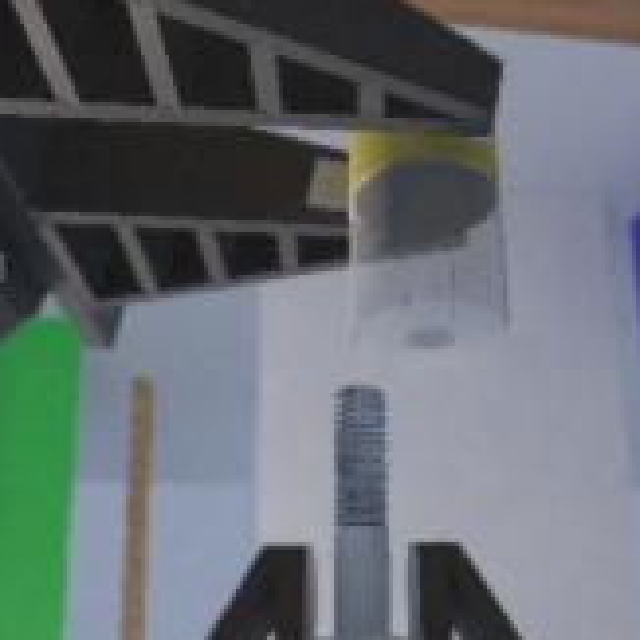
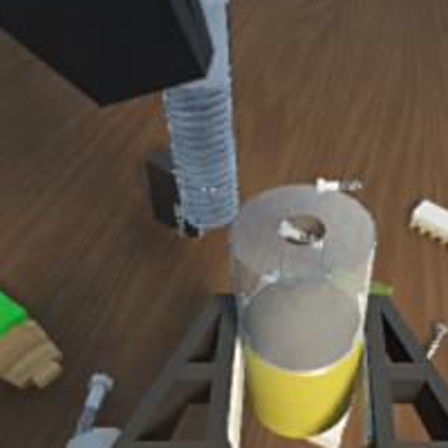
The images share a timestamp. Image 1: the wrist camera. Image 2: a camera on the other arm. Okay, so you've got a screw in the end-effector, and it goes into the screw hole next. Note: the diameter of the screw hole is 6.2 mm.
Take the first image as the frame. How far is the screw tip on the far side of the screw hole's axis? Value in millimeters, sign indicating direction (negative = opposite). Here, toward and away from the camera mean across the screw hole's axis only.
-10.2

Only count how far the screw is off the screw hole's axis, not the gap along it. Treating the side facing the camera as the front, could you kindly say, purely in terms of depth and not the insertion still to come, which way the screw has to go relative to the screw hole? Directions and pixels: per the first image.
Toward the back

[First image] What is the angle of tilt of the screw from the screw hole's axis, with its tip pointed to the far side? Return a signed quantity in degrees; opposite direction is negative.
-2

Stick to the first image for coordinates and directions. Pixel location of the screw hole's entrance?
(431,338)

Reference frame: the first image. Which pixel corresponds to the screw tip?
(359,393)

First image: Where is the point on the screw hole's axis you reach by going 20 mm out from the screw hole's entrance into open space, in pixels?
(438,494)

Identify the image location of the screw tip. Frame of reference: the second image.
(210,210)

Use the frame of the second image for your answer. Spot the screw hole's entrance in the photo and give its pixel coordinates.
(302,229)

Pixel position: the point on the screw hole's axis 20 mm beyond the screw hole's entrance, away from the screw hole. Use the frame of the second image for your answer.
(303,93)

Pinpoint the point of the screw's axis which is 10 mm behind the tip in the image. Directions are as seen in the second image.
(201,128)

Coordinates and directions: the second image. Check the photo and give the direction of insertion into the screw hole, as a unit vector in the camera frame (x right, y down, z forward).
[-0.02, 0.74, 0.67]

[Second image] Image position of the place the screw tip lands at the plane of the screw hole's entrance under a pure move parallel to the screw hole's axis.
(221,280)

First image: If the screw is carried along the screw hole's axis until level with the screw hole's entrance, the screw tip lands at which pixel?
(358,303)

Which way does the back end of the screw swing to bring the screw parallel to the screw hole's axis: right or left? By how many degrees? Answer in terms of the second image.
2° left
